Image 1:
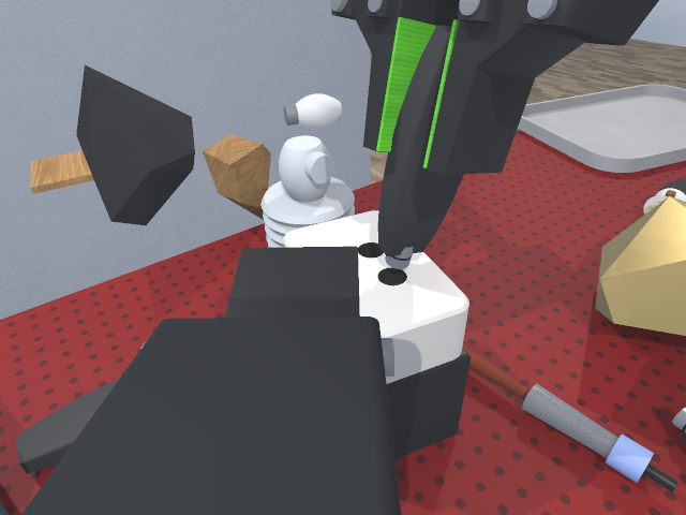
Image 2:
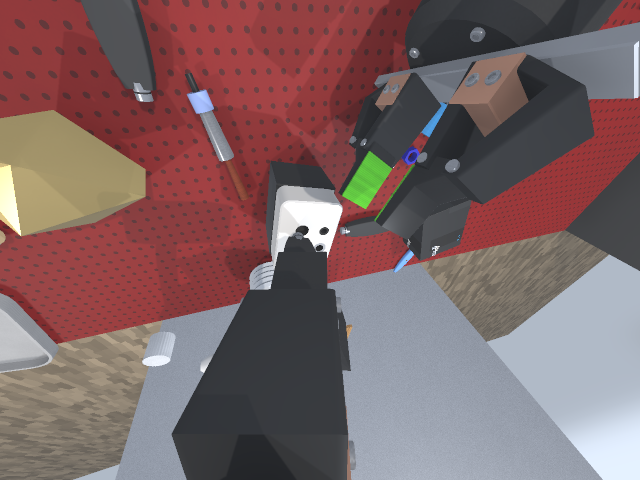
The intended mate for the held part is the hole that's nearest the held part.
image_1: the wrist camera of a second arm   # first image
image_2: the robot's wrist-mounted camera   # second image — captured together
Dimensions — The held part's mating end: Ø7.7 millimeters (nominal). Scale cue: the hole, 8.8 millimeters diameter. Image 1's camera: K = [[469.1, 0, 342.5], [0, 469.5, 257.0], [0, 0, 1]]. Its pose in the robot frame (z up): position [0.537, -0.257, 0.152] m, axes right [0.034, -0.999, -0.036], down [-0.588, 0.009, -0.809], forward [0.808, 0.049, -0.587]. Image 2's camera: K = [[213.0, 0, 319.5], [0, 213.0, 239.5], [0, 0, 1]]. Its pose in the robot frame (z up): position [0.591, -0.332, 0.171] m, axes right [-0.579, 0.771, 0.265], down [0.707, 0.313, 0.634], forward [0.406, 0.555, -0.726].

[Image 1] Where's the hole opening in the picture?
(392,276)

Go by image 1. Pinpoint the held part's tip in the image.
(396,261)

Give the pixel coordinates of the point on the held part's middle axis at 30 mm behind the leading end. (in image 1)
(422,176)

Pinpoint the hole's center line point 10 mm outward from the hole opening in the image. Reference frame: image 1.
(393,249)

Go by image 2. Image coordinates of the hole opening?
(302,230)

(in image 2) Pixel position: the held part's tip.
(297,237)

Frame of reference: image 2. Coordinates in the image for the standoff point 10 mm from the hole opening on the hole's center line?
(305,240)

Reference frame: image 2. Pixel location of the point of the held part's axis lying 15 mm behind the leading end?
(298,250)

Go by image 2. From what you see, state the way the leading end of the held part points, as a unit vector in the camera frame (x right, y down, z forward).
[-0.13, -0.53, 0.84]

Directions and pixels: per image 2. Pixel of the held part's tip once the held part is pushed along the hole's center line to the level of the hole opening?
(297,234)

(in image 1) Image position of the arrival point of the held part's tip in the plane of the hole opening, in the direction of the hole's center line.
(396,268)

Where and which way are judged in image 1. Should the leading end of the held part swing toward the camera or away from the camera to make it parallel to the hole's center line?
Toward

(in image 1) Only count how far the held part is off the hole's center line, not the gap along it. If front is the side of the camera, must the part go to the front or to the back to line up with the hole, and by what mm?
To the front, 4.0 mm.

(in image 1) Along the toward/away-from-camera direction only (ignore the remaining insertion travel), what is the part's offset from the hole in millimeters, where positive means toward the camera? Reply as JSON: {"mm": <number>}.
{"mm": -4.0}

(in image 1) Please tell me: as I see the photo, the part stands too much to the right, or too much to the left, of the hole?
Too much to the right

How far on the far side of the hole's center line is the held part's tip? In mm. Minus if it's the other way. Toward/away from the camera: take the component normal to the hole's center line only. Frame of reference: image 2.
+1.5

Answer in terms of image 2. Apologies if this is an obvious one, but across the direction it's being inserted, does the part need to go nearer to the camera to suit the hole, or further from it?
nearer
